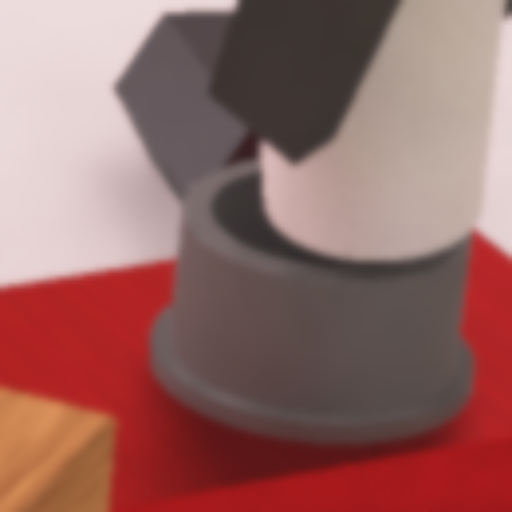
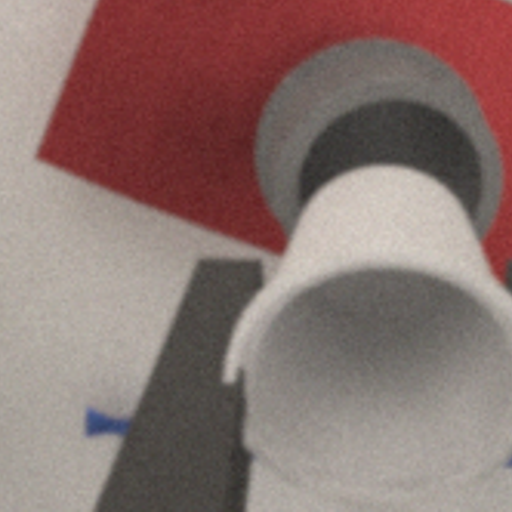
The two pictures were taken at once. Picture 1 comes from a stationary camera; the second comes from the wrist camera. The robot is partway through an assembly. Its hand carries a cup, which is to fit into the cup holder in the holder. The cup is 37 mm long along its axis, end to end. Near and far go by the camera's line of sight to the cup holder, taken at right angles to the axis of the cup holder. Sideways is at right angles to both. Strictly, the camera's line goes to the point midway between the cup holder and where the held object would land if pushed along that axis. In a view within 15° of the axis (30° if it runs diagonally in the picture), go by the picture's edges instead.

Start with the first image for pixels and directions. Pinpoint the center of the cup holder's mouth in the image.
(328, 217)
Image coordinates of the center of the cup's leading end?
(374, 201)
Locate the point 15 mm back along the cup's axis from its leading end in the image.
(376, 77)
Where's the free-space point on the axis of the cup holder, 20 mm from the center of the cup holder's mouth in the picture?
(347, 42)
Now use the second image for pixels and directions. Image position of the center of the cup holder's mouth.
(391, 188)
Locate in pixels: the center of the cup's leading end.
(384, 247)
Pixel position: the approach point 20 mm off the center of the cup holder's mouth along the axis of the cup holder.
(420, 242)
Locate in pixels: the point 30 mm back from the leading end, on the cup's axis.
(384, 358)
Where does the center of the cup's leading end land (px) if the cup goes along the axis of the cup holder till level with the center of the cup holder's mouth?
(378, 234)
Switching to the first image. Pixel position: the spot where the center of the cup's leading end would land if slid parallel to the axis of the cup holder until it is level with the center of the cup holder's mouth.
(369, 242)
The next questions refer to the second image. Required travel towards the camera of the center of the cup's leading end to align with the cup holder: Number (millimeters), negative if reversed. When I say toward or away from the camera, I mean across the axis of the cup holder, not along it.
+5.4
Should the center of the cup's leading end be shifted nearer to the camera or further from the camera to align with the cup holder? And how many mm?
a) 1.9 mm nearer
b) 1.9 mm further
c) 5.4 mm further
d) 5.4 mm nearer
d
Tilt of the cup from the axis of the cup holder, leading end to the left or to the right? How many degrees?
right, 9°
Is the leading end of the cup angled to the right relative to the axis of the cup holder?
yes
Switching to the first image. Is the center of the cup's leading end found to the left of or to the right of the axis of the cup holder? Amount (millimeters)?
right, 4.6 mm
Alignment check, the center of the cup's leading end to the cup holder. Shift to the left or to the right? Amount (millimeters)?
left, 4.6 mm
